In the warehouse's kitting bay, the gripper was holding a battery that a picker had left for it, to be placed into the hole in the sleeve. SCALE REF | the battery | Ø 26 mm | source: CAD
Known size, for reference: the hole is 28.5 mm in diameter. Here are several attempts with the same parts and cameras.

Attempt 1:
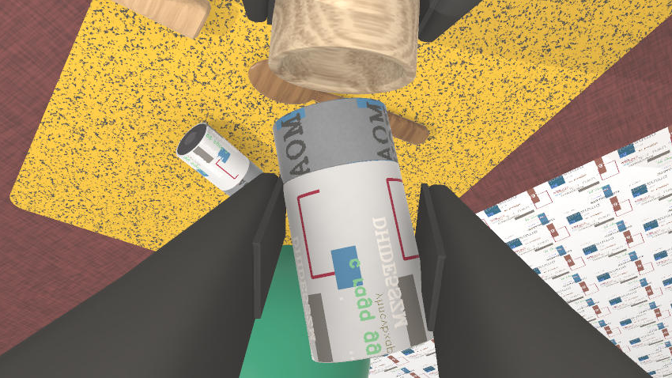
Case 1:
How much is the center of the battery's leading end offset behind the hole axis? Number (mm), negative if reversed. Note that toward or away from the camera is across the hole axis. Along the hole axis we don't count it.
-2
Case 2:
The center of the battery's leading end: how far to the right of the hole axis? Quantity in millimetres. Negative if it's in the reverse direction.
-2

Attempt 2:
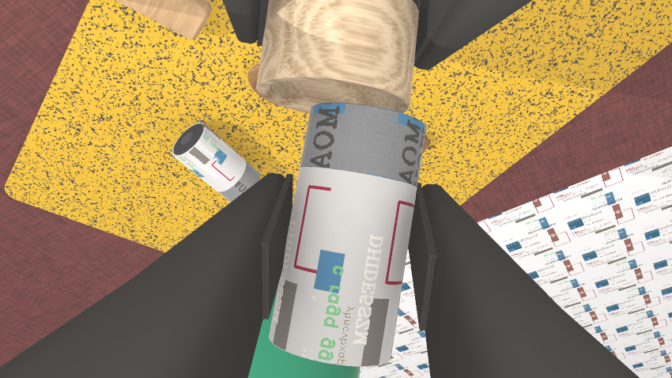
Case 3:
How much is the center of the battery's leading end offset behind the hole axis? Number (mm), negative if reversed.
0
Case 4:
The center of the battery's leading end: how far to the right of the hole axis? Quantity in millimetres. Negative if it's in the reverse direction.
8

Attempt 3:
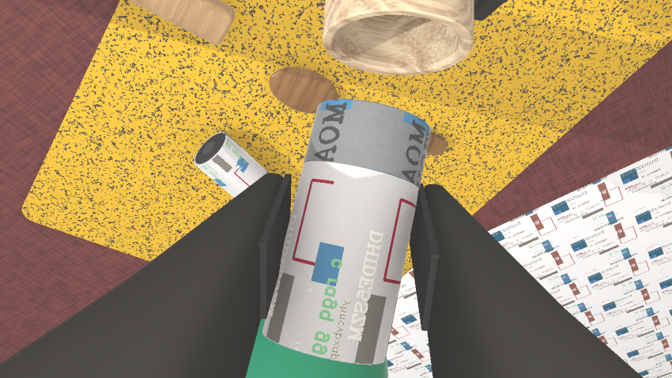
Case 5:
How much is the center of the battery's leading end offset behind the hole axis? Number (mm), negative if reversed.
1
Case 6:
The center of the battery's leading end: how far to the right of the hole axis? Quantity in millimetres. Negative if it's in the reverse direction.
-4

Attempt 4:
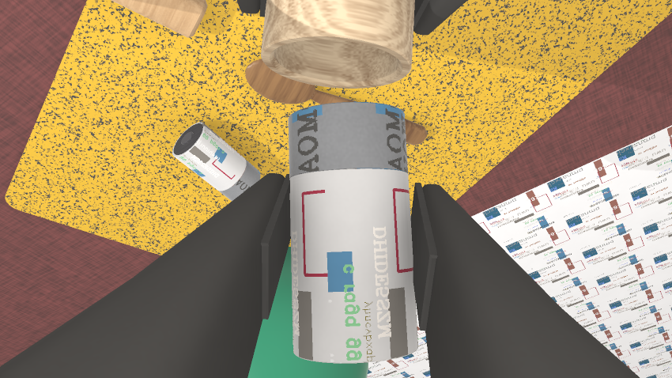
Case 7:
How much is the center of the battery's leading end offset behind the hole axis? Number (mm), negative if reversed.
-1
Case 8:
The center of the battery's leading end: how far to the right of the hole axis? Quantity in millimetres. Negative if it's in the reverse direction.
3
